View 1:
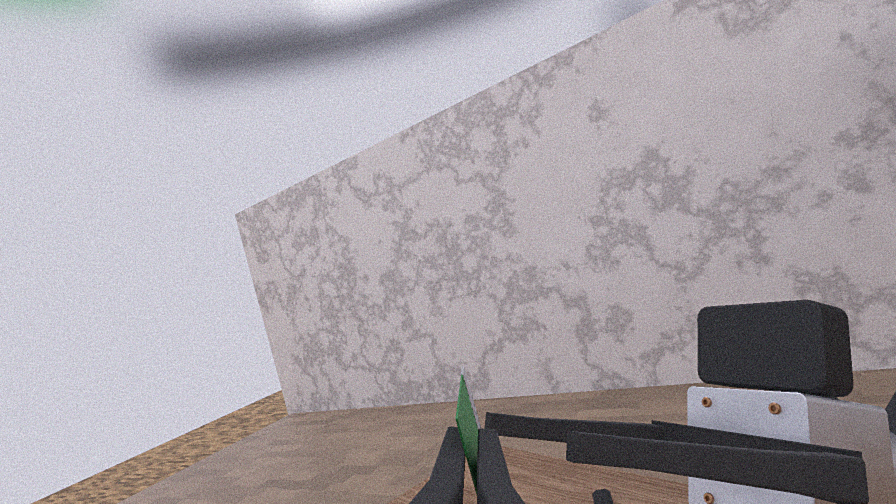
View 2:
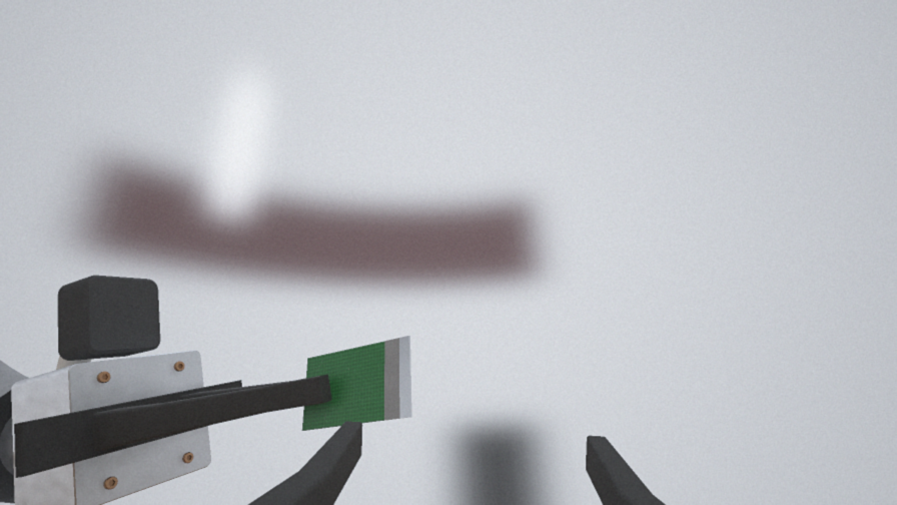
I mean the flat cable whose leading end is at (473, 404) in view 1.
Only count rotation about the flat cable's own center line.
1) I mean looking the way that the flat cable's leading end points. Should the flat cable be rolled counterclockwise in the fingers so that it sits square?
No
